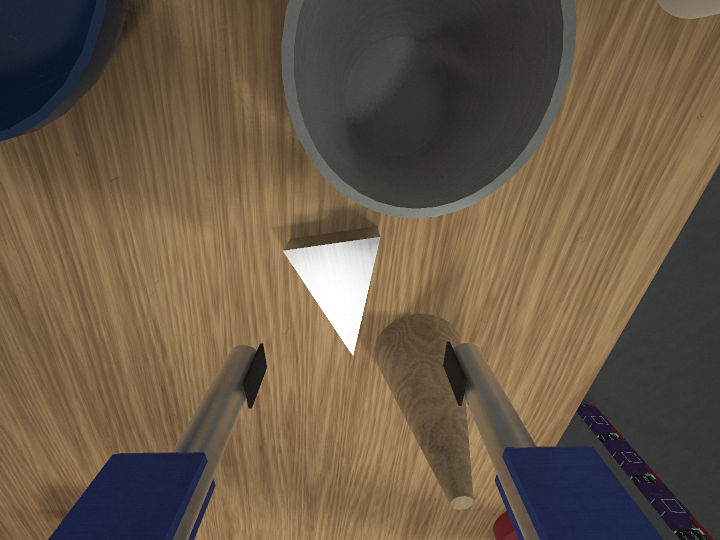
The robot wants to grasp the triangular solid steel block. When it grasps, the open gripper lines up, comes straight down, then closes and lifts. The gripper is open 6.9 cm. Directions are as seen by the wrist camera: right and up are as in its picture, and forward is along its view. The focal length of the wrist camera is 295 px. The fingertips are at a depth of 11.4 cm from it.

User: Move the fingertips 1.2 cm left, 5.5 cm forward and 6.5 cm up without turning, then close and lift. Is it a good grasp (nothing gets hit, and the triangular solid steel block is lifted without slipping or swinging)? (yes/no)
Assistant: no

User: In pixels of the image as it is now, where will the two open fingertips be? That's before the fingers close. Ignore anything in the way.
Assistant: (275, 214) and (395, 213)
